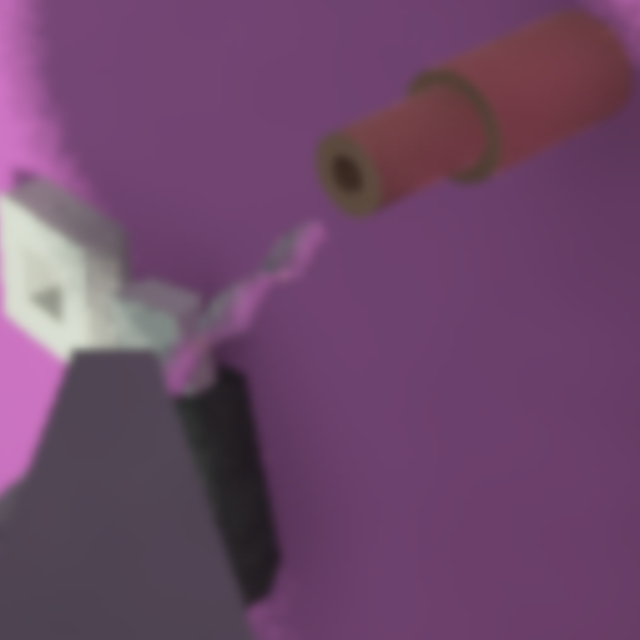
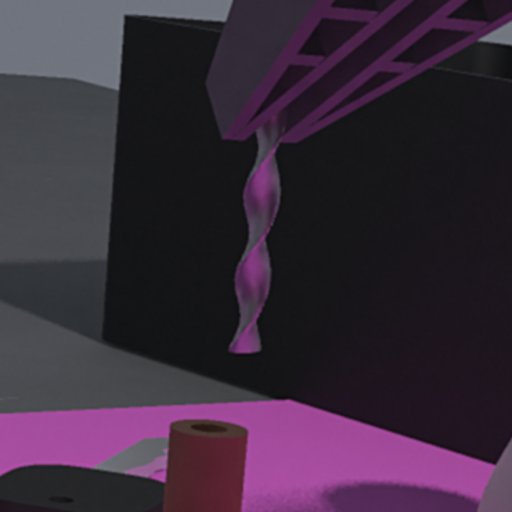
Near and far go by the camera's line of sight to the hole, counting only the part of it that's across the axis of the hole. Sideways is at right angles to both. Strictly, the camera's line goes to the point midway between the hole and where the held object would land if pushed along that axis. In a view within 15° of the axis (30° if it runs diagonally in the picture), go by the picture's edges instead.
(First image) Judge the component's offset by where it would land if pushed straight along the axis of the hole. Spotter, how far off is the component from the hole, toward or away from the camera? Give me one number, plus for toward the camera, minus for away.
+4.6 mm

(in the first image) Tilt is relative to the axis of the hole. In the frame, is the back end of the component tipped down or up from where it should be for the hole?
down

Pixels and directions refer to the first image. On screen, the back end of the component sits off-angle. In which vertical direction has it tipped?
Down

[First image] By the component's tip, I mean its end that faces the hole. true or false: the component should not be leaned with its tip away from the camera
true

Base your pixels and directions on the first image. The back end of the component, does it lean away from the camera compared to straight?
No

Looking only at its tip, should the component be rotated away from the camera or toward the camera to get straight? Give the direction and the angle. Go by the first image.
Toward the camera, 5°

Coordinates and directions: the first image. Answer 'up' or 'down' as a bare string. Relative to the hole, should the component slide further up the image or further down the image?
up

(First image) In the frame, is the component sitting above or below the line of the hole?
Below
